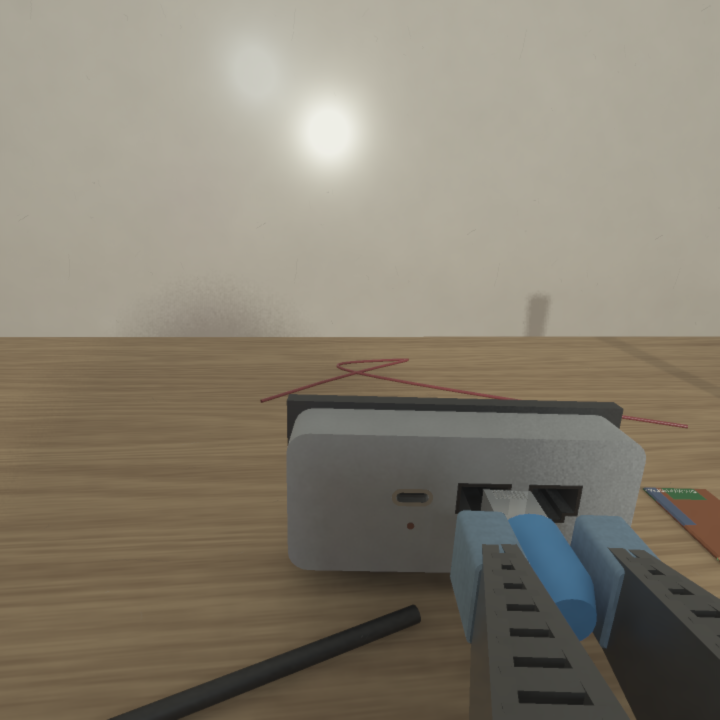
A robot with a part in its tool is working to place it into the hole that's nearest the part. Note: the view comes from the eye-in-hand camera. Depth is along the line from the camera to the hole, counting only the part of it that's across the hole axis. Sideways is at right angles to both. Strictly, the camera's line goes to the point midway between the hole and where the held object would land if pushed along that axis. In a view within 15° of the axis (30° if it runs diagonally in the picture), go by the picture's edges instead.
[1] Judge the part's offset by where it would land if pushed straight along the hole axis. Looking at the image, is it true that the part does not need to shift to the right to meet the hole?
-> Yes

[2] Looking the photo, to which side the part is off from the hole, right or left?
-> Right

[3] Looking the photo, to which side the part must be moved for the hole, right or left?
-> Left

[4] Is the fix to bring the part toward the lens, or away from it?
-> Away from the lens, 3 mm.

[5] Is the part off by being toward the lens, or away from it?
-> Toward the lens, 3 mm.

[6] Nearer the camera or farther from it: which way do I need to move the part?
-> Farther from it.
